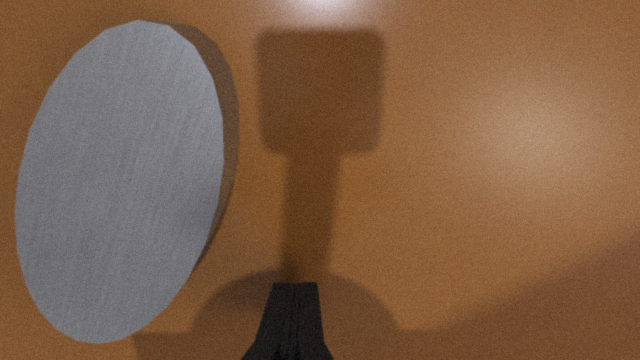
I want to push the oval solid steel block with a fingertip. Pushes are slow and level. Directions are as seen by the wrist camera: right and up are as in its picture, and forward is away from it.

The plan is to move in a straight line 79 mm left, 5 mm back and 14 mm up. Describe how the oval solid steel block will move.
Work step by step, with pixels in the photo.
The push goes from [296, 310] to [44, 270].
In the photo, it goes mostly left.
The center of mass is at [132, 194].
The push's line passes below the center of mass.
Pushing left, below the center of mass, turns it clockwise.
Answer: It slides, and turns clockwise by about 45° (seen from above).

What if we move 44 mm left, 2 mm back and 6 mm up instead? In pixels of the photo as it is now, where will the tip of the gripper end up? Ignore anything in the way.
[159, 293]

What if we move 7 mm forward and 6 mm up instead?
[297, 287]

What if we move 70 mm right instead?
[511, 310]

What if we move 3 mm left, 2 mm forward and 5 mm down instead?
[287, 324]
